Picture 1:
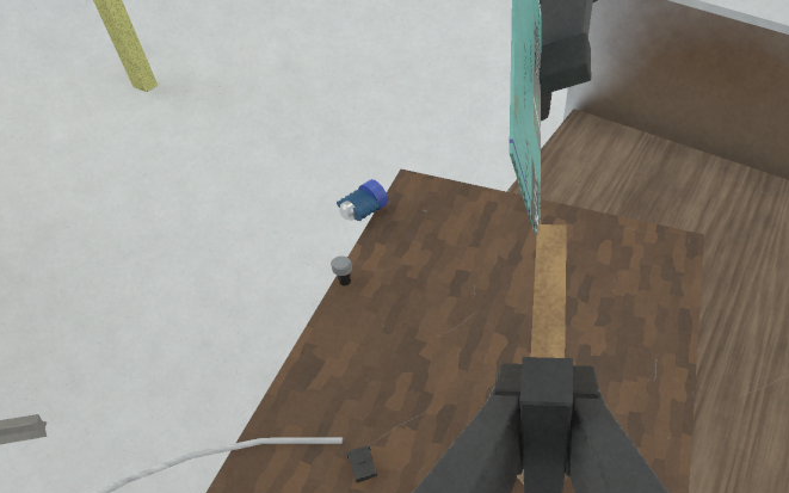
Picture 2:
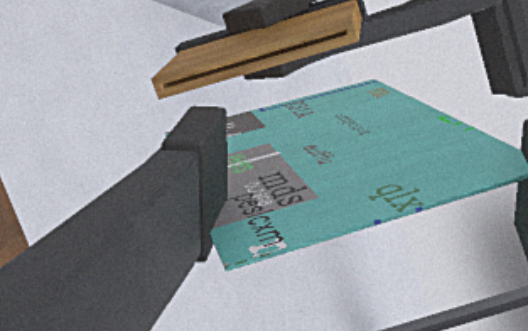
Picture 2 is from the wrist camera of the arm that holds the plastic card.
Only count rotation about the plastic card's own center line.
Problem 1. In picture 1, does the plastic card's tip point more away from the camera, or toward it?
toward
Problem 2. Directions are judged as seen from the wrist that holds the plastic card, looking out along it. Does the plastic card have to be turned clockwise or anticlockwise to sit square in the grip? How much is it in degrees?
13° clockwise
